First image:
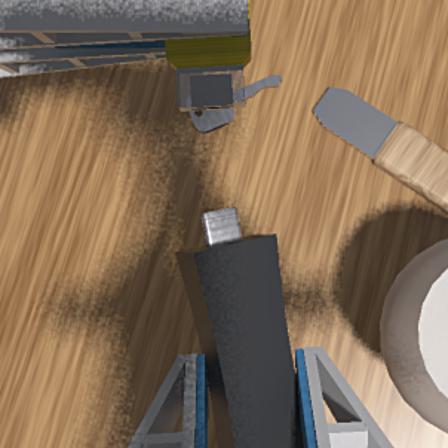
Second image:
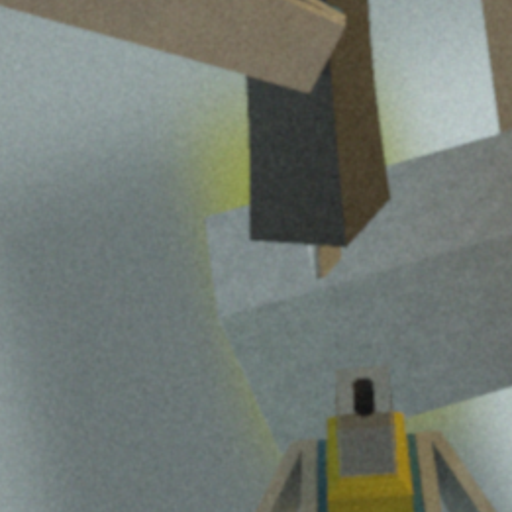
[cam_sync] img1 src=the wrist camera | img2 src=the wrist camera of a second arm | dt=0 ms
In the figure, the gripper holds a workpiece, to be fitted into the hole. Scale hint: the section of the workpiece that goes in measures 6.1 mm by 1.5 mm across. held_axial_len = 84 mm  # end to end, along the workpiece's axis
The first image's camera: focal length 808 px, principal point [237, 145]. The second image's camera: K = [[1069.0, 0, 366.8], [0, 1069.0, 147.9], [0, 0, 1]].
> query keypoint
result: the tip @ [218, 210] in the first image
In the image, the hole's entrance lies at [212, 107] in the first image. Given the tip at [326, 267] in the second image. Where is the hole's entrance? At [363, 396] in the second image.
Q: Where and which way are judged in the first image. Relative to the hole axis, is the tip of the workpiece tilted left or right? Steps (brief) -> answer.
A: Tip at [218, 210]
30 mm back along its center line: [254, 396]
If it were straight, that would be at [229, 399]
The difference has a component of 25.6 px right
At about 6.29 px/mm, that's 25.6 / 6.29 = 4.1 mm
Its rear end leans asin(4.1 / 30) = 8° that way, so its tip points left
So: Left

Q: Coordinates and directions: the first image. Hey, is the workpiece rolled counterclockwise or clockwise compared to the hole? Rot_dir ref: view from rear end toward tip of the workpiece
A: Clockwise

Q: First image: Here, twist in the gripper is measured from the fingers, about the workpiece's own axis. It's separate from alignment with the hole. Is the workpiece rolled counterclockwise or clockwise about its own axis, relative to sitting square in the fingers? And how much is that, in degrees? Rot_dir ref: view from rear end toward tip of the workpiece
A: Clockwise, 21°

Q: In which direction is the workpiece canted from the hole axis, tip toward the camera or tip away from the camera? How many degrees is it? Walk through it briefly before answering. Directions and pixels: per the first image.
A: Tip at [218, 210]
30 mm back along its center line: [254, 396]
If it were straight, that would be at [229, 399]
The difference has a component of 0.4 px toward the camera
At about 1.68 px/mm, that's 0.4 / 1.68 = 0.2 mm
Its rear end leans asin(0.2 / 30) = 0° that way
So: 0°

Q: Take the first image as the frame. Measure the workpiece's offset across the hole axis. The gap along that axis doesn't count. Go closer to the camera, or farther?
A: Farther.
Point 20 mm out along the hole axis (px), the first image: [219, 229]
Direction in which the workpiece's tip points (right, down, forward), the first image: [-0.19, -0.98, 0.05]
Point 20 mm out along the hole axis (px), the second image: [353, 238]
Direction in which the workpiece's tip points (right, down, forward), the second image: [0.06, 0.96, 0.29]
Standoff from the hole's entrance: 16.7 mm
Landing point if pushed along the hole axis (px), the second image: [336, 397]
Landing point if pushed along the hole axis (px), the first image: [212, 106]
